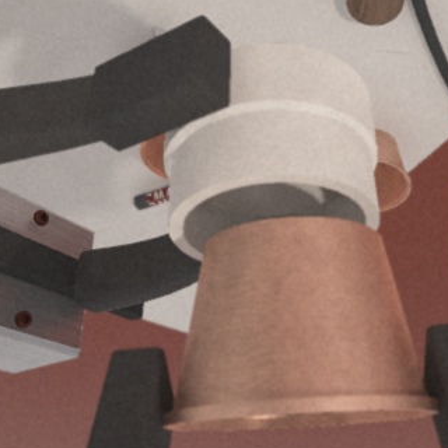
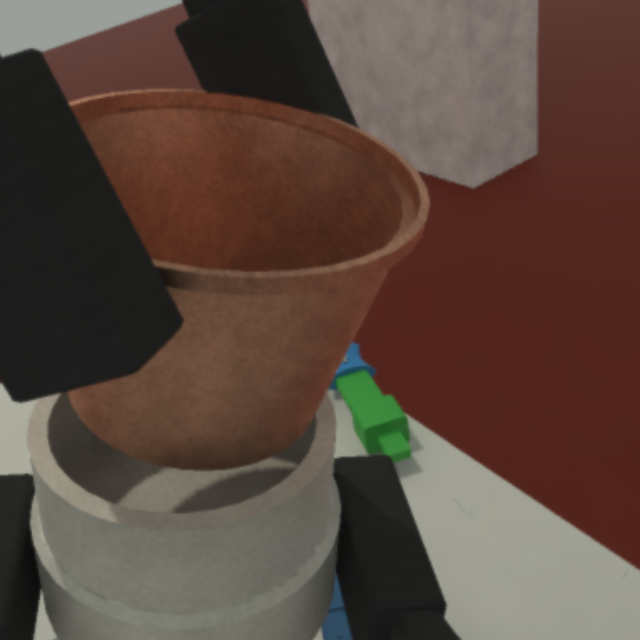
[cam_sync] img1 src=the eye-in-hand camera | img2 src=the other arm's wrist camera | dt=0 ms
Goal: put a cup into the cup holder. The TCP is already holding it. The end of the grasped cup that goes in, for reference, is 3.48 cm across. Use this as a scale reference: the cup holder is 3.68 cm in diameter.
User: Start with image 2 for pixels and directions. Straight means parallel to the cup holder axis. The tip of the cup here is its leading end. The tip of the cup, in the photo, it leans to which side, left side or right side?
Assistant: left

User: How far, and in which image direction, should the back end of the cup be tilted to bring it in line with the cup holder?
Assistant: 7° to the left

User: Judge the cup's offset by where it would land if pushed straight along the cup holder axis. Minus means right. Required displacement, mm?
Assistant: 2 mm

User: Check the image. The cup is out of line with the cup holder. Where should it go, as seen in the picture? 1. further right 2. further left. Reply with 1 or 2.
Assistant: 2

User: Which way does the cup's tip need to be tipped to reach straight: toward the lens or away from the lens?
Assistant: Toward the lens, by 5°.

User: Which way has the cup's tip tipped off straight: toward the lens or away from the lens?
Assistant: Away from the lens, by 5°.

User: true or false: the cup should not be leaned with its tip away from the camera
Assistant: true

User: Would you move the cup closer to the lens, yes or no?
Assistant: Yes

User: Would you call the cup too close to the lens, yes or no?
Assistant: No

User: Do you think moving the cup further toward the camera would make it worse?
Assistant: No
